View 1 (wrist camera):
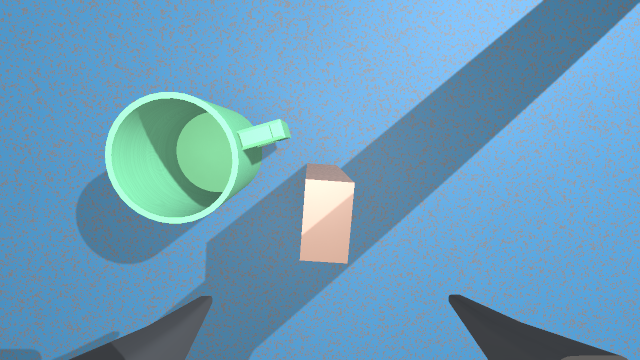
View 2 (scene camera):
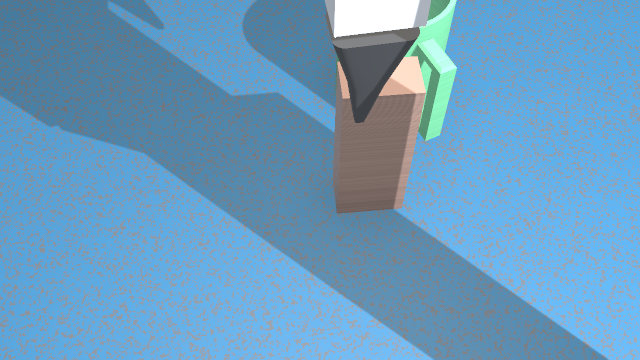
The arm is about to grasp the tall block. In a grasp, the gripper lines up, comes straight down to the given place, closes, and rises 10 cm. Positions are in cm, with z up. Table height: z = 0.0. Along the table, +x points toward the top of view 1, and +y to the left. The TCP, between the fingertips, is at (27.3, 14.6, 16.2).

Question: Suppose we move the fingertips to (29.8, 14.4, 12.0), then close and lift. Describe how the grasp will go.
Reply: It's held firmly, and lifts cleanly.

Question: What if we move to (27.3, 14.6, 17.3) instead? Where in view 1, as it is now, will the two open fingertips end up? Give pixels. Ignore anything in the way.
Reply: (204, 312) and (459, 310)

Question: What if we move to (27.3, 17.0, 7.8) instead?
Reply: (210, 243) and (365, 243)
